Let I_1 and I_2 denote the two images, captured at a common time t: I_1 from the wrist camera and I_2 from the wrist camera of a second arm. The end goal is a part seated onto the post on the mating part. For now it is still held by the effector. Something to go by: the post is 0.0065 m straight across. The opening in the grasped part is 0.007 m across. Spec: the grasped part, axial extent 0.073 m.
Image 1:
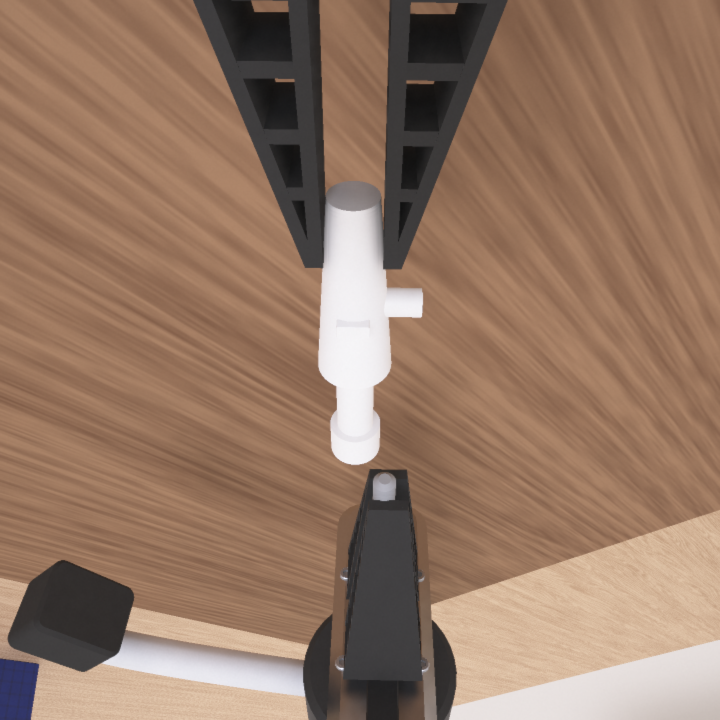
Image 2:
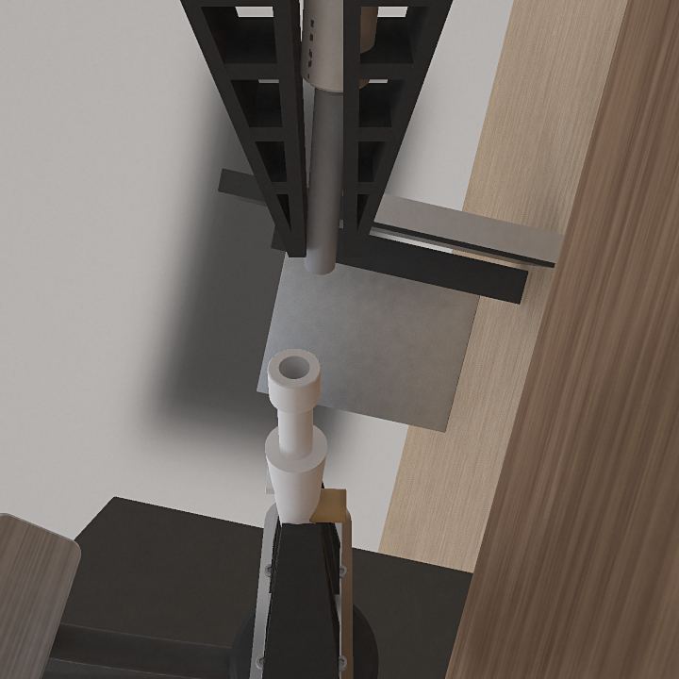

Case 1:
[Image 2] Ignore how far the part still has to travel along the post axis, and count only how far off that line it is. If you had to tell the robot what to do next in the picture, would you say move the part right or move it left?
I'd say move it right.
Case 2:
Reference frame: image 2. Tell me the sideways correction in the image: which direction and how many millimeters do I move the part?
Right, 3.9 mm
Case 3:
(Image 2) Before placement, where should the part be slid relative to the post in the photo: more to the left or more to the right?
It should be slid more to the right.
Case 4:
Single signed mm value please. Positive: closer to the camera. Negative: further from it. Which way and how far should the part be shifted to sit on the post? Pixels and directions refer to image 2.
-8.0
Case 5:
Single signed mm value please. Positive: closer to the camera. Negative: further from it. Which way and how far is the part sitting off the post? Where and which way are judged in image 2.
8.0
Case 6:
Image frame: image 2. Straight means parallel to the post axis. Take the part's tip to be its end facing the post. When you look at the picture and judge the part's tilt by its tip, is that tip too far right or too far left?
The tip is too far left.
